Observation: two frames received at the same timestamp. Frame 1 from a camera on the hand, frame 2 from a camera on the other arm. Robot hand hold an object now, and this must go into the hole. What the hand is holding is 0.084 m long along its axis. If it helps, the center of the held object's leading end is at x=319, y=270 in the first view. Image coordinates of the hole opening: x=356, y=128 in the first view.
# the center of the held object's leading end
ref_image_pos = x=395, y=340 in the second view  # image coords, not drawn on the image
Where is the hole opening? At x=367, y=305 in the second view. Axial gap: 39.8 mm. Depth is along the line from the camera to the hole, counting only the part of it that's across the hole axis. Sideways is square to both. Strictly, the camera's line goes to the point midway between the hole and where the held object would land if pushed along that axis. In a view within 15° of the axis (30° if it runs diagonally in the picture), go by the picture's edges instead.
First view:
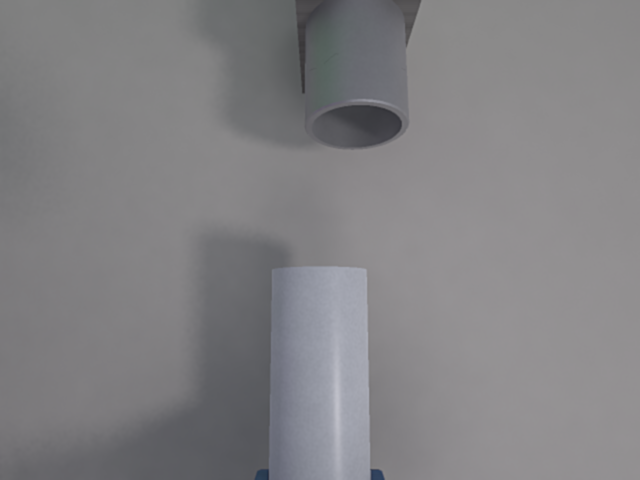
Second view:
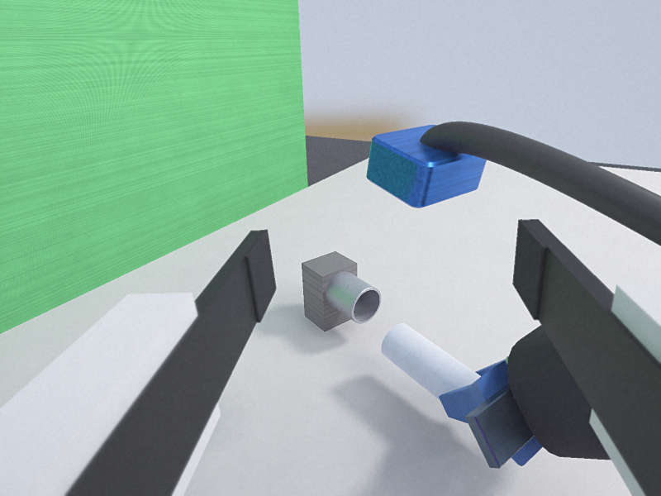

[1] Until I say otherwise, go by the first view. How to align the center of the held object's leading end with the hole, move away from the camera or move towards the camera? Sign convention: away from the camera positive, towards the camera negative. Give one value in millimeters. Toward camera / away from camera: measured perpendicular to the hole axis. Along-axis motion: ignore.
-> -1.4
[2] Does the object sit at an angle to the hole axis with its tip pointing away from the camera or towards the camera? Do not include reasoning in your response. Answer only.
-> towards
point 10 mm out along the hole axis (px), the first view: x=357, y=162
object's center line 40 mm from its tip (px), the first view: x=319, y=429
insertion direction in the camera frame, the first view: [0.00, -0.98, 0.20]
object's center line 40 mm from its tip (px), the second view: x=443, y=376
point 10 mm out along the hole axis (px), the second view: x=376, y=311
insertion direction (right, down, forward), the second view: [-0.60, -0.33, 0.73]
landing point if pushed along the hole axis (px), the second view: x=356, y=313
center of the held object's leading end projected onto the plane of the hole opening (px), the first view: x=319, y=131
